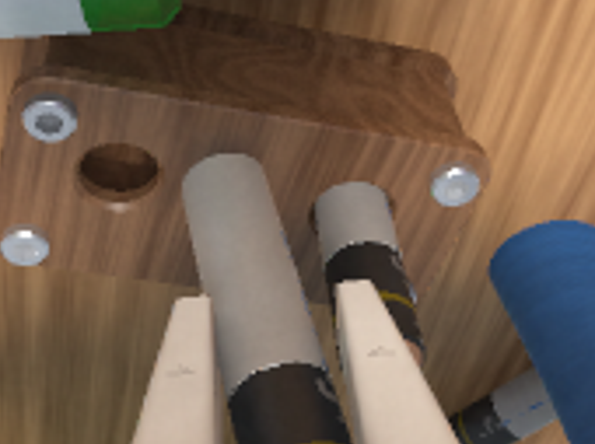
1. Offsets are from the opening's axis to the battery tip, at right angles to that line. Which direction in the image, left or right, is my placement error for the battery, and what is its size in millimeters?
Right, 13.4 mm

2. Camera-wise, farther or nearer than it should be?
Nearer

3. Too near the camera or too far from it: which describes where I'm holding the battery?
Too near the camera.

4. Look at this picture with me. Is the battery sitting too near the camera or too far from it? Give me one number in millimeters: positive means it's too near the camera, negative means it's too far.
+8.0 mm

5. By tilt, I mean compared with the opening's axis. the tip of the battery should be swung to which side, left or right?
right

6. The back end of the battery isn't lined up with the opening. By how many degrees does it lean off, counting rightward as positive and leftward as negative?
+9°

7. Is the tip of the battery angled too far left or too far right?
Too far left
